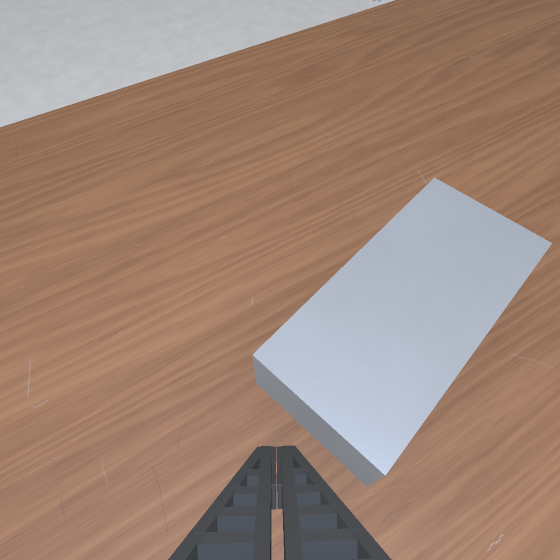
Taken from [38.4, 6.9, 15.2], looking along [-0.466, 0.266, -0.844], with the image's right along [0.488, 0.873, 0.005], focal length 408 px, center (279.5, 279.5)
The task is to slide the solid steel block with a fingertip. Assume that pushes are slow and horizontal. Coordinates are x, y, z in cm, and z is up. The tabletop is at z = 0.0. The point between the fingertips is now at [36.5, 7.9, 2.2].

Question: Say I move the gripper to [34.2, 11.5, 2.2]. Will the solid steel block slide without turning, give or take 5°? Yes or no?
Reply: No
